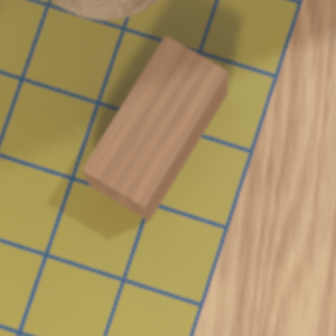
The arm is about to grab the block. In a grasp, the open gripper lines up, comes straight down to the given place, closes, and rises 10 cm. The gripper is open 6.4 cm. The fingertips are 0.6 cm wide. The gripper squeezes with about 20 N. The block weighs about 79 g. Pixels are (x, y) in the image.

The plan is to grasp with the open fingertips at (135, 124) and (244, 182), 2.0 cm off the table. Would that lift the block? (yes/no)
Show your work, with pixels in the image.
Way in: a finger hits the block at (129, 117).
Answer: no
